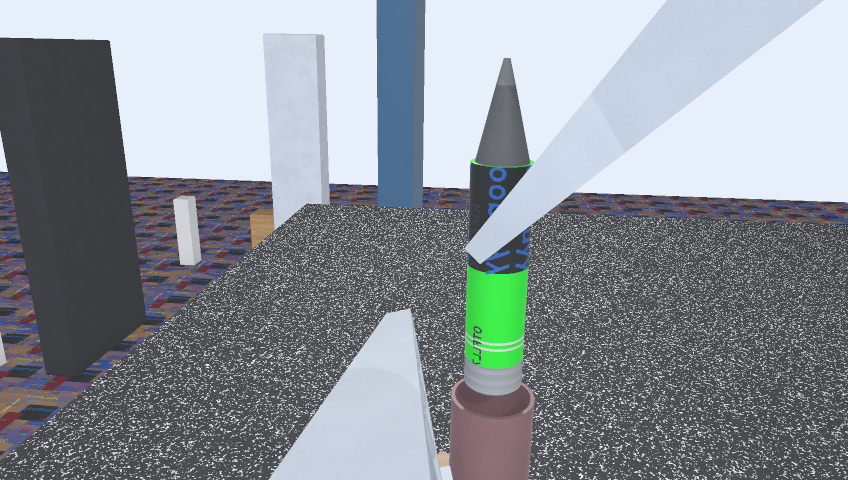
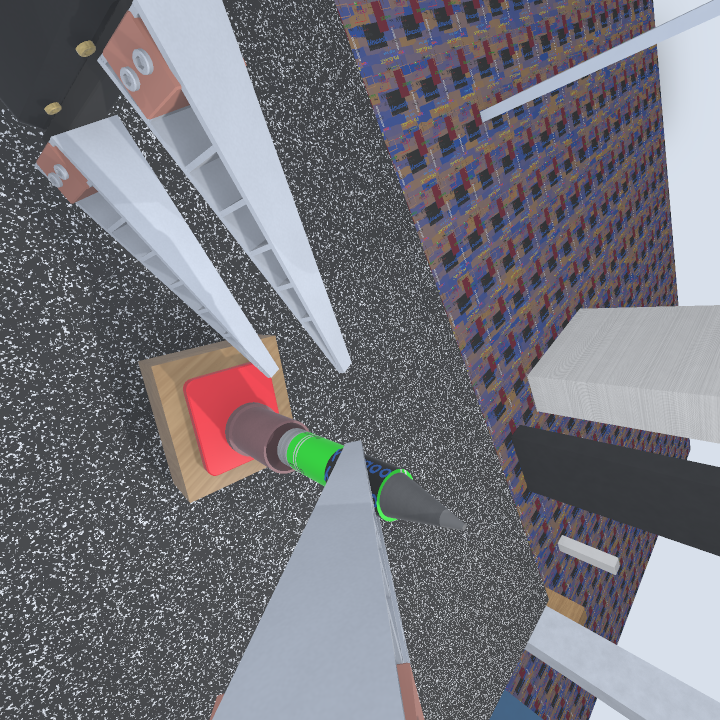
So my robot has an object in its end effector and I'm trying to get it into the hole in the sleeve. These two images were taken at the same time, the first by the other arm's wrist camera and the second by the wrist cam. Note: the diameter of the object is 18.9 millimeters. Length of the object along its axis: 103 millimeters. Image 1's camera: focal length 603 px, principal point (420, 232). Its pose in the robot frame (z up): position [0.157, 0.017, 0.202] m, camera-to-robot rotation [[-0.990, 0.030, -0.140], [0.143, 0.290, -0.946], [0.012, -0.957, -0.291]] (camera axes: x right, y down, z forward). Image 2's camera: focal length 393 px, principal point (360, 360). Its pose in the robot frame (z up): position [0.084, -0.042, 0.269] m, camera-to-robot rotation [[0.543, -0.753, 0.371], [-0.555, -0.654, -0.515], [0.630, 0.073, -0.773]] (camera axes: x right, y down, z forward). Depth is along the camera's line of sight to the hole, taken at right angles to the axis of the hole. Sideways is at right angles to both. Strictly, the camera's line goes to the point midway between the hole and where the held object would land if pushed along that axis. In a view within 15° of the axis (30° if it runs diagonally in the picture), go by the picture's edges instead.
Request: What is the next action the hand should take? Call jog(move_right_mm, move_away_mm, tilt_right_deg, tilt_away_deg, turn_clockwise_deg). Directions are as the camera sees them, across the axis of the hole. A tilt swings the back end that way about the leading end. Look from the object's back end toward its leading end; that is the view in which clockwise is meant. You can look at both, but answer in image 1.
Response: jog(0.3, 2.1, 0, 0, 0)
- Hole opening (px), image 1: (492, 395)
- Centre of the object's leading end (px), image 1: (492, 382)
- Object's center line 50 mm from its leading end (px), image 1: (499, 237)
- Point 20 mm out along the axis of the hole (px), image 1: (495, 341)
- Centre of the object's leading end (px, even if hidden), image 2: (293, 446)
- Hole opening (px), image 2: (288, 446)
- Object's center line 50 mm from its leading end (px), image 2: (355, 475)
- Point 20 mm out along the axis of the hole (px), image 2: (309, 457)
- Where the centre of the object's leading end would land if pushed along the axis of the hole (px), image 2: (287, 443)
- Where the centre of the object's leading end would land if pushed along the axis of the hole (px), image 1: (491, 398)

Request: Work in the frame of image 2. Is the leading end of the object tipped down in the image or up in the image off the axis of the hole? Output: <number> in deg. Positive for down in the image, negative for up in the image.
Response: 0
